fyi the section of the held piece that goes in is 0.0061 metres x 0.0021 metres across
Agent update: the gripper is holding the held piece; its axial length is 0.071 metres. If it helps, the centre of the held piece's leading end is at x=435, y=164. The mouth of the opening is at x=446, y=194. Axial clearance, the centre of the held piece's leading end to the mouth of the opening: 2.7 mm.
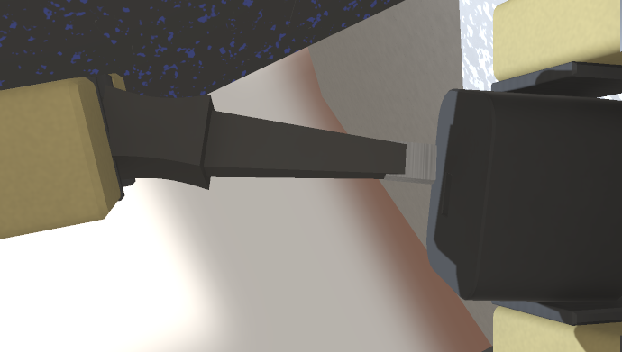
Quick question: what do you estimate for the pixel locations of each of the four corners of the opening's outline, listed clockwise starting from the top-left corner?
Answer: x=445, y=172, x=451, y=175, x=447, y=217, x=441, y=213

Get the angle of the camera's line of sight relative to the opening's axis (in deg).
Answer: 71

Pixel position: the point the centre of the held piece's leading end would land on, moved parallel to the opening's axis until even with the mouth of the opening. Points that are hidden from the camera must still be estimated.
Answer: x=451, y=165

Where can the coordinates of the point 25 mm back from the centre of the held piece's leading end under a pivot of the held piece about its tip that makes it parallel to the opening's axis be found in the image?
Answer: x=280, y=157

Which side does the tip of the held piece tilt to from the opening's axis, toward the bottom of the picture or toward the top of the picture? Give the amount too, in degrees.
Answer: 3° down

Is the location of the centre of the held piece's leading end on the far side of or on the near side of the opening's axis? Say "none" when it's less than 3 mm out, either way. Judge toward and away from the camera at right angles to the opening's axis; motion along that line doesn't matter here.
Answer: none

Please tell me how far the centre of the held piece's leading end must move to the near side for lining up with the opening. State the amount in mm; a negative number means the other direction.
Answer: -1.7

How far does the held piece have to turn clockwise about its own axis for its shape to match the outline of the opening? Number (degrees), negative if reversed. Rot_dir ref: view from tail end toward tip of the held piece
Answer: 29

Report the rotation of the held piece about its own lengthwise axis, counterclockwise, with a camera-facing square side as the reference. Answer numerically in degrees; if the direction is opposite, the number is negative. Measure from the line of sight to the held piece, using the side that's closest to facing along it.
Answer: 22

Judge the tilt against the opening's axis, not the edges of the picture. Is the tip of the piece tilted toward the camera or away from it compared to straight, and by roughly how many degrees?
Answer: Toward the camera, 8°

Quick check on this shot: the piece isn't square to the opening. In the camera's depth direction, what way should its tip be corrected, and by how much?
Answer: Away from the camera, 8°

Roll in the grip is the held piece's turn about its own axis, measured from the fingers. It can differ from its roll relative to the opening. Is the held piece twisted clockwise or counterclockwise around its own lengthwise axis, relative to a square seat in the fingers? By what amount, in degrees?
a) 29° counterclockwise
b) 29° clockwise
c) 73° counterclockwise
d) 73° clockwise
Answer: a

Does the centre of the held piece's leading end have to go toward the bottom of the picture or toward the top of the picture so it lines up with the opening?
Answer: down

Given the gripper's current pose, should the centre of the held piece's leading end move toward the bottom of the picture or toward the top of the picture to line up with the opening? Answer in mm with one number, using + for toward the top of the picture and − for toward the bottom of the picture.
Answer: -4.8
